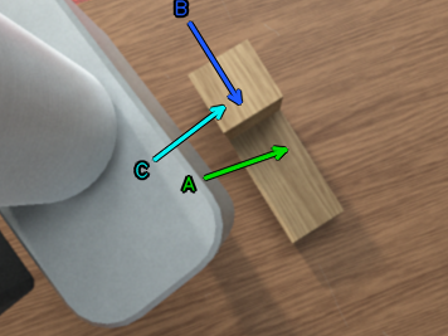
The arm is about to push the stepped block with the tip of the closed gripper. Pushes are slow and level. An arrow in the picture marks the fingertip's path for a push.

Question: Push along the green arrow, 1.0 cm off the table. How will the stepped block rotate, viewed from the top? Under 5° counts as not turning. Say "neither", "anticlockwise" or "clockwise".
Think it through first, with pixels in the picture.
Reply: The push goes from (205, 177) to (285, 149).
In the picture, it goes mostly right.
The center of mass is at (257, 128).
The push's line passes below the center of mass.
Pushing right, below the center of mass, turns it counterclockwise.
Answer: anticlockwise
